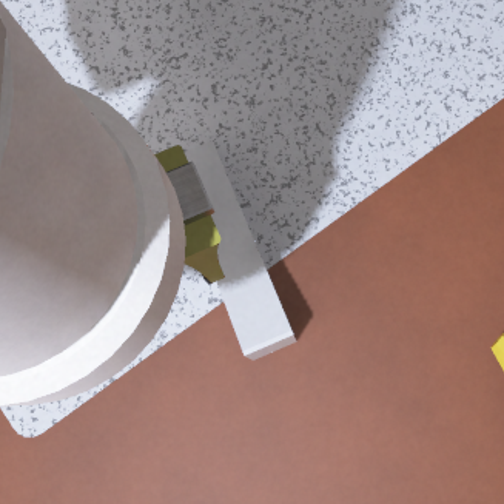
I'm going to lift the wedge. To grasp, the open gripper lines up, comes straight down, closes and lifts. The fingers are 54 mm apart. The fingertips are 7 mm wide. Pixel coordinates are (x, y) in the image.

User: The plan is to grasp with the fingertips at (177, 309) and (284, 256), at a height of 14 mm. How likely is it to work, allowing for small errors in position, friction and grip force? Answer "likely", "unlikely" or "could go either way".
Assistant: likely
